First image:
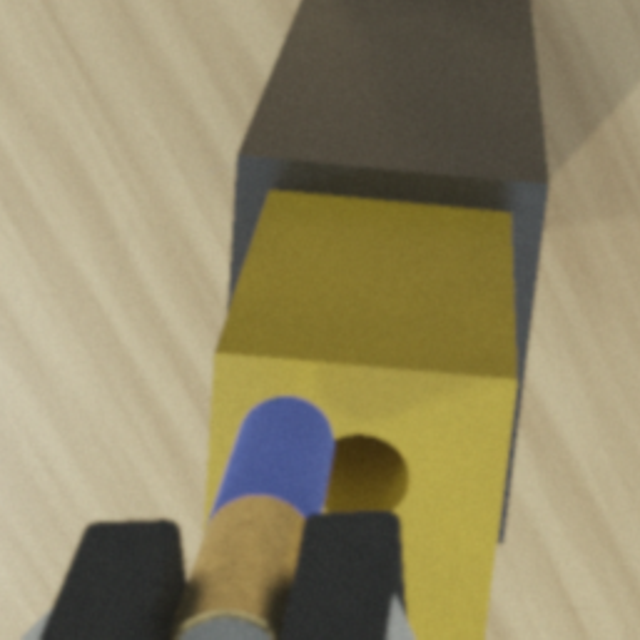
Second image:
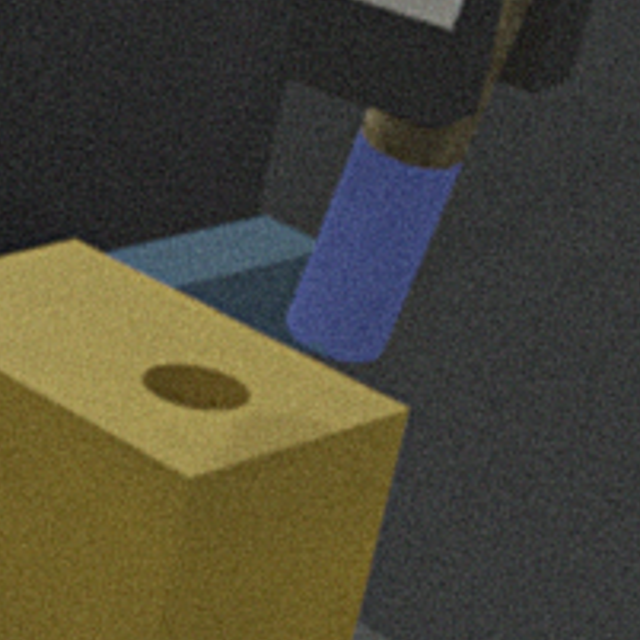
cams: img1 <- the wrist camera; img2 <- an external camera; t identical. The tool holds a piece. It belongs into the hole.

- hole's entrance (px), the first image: [359, 477]
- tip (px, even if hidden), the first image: [286, 440]
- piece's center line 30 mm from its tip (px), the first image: [249, 583]
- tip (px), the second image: [333, 336]
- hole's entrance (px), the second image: [195, 387]
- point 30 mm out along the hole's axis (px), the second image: [249, 128]
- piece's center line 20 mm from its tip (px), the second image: [398, 176]
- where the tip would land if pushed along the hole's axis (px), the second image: [316, 409]
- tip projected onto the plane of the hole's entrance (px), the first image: [296, 396]
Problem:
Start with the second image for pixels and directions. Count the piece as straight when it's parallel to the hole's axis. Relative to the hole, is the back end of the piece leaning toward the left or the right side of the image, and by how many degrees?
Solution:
Toward the right side, 8 degrees
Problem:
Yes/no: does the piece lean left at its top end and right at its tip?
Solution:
no
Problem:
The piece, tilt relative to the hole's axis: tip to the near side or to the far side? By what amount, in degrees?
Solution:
far side, 6°
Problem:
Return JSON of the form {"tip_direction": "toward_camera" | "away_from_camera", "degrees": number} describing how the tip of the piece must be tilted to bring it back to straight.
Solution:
{"tip_direction": "toward_camera", "degrees": 6}
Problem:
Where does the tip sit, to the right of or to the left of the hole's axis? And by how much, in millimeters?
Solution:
right, 13.0 mm
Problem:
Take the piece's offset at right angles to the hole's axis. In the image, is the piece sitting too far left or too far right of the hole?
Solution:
Right
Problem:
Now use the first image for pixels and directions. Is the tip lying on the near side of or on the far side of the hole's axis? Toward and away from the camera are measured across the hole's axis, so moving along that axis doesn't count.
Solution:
near side
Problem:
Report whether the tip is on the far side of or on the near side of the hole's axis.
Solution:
near side
